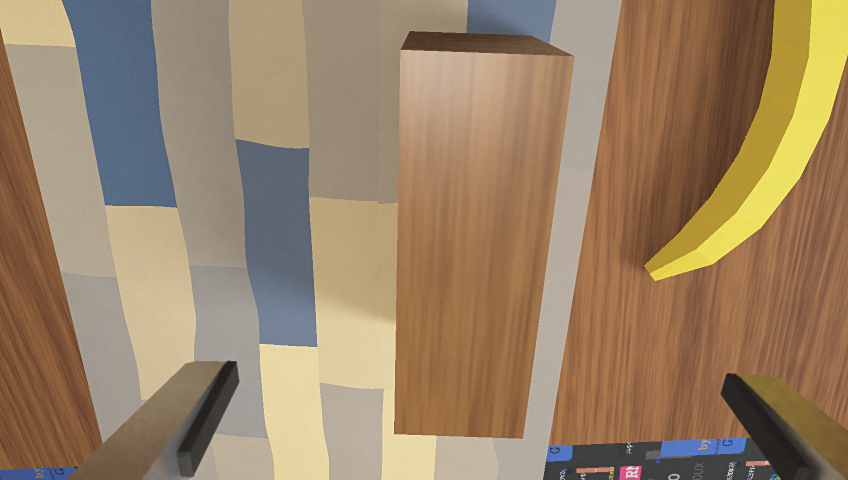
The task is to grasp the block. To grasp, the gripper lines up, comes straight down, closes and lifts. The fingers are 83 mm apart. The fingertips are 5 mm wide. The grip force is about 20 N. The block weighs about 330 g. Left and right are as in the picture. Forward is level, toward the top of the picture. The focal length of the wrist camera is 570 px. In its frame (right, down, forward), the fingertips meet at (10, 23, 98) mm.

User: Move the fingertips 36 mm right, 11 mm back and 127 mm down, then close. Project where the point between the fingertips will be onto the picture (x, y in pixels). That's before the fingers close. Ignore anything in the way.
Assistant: (547, 192)

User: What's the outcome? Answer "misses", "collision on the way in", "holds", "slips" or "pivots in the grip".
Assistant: collision on the way in
